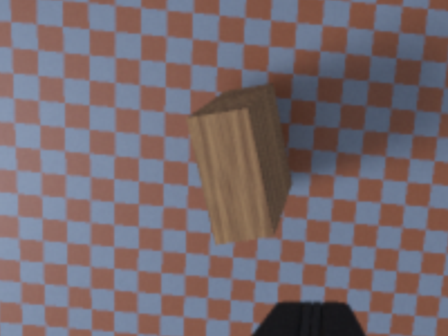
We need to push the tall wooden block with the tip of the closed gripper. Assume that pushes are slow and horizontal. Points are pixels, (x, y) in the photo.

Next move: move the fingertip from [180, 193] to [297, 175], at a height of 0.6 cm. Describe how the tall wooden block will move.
It slides, and turns counterclockwise by about 50° (seen from above).

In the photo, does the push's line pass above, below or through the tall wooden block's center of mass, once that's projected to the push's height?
Below it

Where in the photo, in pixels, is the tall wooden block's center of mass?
[247, 155]

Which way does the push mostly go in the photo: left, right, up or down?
right
